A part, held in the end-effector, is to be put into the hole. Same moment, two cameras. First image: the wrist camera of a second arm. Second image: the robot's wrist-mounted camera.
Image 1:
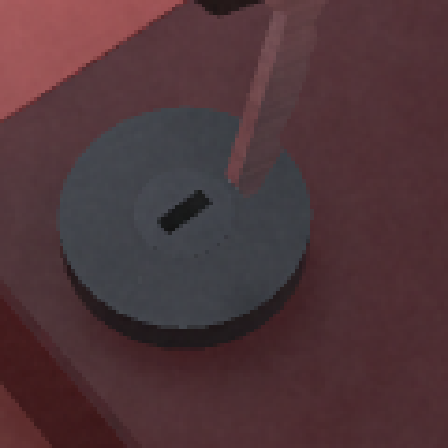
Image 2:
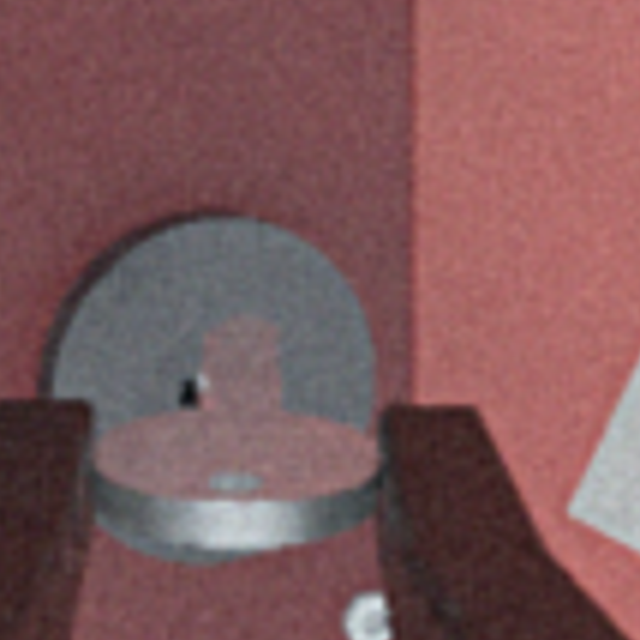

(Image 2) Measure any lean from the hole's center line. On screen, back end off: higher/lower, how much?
Lower, 3.4°
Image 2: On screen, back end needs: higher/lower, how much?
Higher, 3.4°
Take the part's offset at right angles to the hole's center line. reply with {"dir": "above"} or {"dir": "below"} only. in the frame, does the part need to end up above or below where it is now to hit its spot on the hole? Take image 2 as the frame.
{"dir": "below"}
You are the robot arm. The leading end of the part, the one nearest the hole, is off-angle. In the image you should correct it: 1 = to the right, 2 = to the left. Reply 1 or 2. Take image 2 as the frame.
2
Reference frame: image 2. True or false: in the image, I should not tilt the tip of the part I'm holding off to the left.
False
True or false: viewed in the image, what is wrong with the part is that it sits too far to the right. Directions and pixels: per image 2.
False
